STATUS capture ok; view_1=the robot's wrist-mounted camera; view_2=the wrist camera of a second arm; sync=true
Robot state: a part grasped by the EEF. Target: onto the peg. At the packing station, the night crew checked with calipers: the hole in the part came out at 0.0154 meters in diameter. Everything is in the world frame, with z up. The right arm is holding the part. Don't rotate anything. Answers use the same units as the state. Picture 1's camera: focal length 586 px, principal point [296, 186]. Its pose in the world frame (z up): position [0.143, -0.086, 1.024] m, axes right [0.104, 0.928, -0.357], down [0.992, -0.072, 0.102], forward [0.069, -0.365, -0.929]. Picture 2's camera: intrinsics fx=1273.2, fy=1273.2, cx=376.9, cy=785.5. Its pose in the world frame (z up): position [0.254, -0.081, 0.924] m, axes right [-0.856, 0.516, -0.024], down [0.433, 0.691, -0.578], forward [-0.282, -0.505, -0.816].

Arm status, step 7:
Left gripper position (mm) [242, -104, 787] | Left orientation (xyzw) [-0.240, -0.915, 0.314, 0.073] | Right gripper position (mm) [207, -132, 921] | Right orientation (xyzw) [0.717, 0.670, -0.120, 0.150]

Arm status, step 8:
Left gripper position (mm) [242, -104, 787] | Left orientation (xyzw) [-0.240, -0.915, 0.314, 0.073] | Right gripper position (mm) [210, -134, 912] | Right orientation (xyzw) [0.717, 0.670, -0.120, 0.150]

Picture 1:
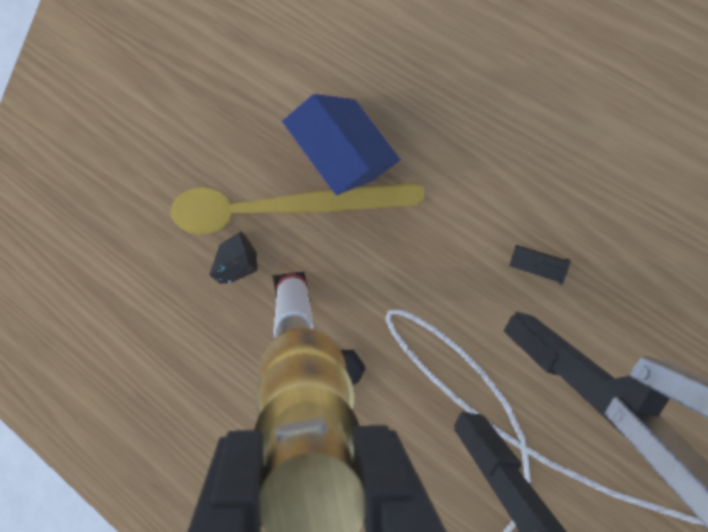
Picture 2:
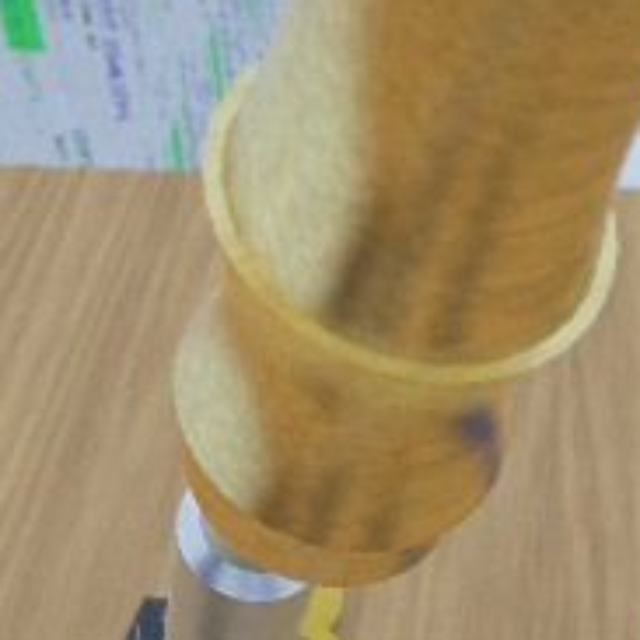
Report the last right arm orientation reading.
[0.717, 0.670, -0.120, 0.150]
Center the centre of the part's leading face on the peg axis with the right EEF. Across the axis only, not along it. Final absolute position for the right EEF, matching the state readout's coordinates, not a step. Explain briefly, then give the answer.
Now at [210, -134, 912]
Move by [4, -2, 1]
x: 210 + 4 = 214
y: -134 - 2 = -136
z: 912 + 1 = 913
Answer: [214, -136, 913]
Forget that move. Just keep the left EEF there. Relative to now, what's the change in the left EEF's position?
[0, 0, 0]
